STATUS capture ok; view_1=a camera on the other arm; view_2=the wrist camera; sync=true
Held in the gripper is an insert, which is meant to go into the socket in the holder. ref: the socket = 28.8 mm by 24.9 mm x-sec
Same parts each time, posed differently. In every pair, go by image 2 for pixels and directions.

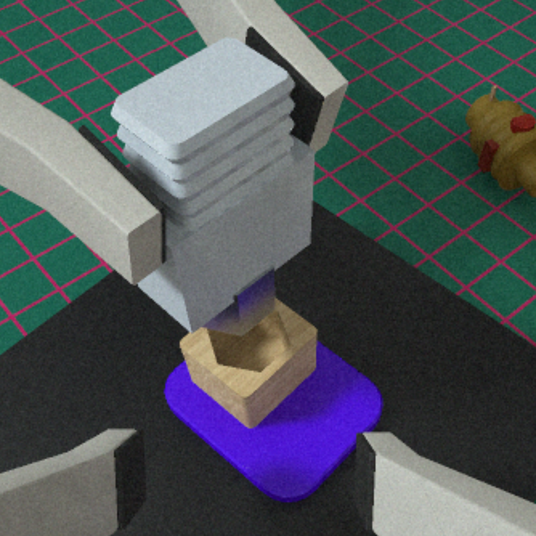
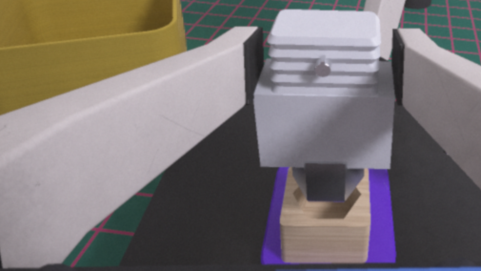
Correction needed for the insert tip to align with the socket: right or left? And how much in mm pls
left, 0.4 mm

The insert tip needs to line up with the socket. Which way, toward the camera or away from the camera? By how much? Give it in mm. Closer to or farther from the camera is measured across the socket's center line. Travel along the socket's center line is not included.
away, 5.1 mm

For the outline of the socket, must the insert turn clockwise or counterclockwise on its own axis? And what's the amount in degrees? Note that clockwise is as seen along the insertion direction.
counterclockwise, 2°

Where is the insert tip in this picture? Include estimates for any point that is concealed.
[328, 178]

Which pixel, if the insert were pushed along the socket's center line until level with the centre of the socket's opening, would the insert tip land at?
[327, 203]

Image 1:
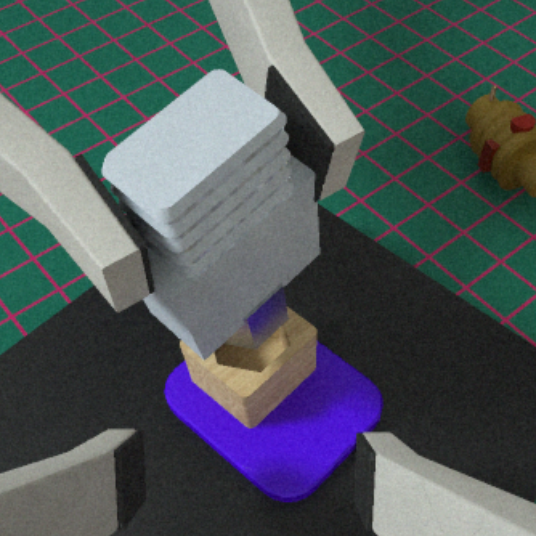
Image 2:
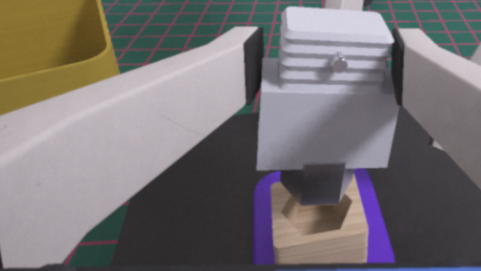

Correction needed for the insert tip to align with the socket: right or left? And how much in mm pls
0.0 mm

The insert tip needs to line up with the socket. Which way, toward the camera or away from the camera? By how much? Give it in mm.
toward, 0.1 mm

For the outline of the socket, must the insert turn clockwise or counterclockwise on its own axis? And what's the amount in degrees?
counterclockwise, 2°

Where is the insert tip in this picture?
[316, 182]

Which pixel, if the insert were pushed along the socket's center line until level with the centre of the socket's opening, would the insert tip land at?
[317, 206]

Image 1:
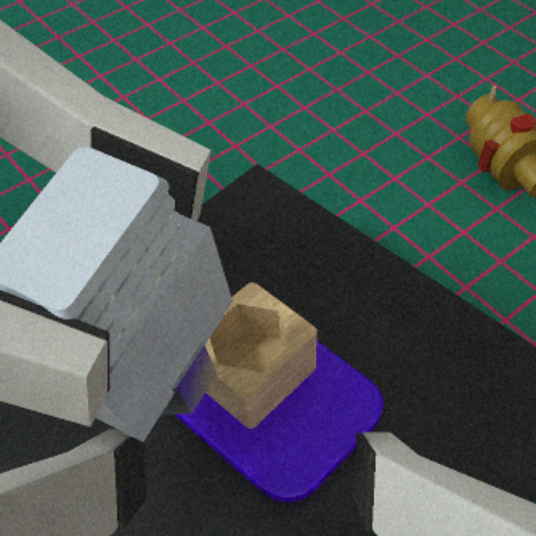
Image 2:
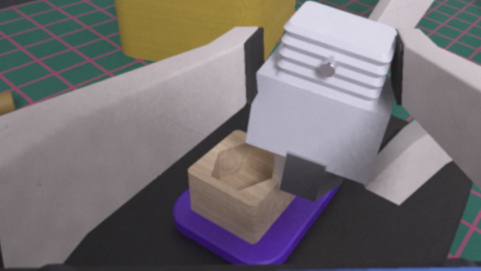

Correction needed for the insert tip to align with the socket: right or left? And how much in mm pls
left, 25.3 mm

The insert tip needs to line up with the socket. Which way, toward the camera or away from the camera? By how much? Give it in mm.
away, 18.1 mm

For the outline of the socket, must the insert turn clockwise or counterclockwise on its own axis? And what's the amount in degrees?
clockwise, 14°

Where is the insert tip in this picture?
[307, 174]

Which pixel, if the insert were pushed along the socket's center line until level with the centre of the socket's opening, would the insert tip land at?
[305, 195]

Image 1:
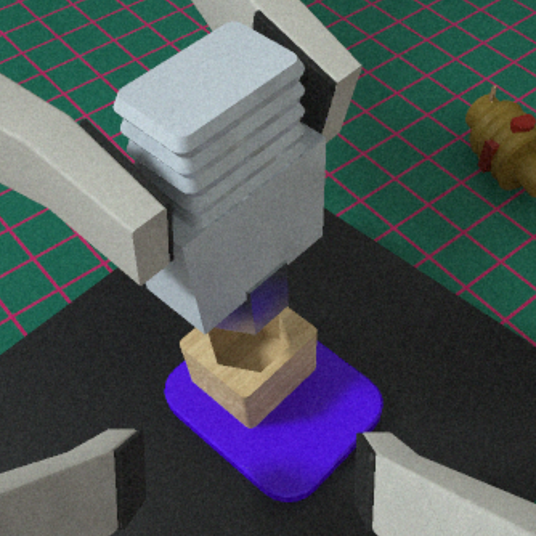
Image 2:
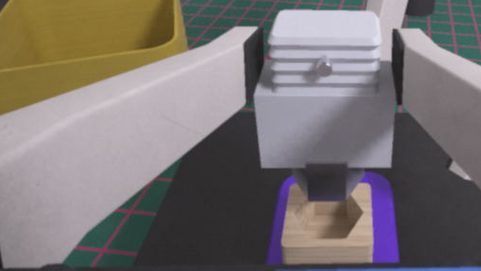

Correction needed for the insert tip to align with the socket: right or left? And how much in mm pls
0.0 mm

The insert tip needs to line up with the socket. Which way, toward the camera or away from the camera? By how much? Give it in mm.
0.0 mm

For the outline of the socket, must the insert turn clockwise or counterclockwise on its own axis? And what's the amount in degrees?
0°

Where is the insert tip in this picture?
[328, 178]

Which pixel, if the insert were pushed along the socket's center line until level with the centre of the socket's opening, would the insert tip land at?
[329, 212]

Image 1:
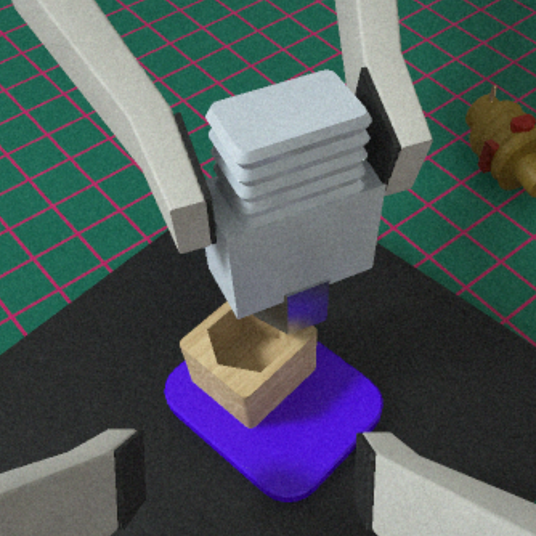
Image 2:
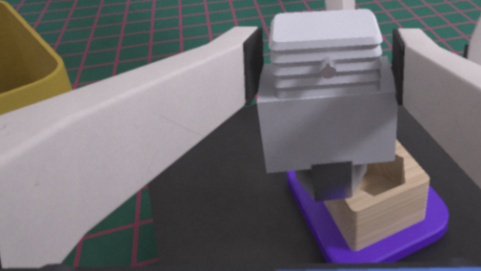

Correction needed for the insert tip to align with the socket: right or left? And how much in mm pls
right, 17.3 mm

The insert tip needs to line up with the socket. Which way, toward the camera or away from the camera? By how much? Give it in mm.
away, 6.6 mm

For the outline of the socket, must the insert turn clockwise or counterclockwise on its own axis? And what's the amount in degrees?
counterclockwise, 21°

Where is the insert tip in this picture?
[331, 176]

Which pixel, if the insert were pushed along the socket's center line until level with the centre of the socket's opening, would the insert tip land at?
[331, 180]
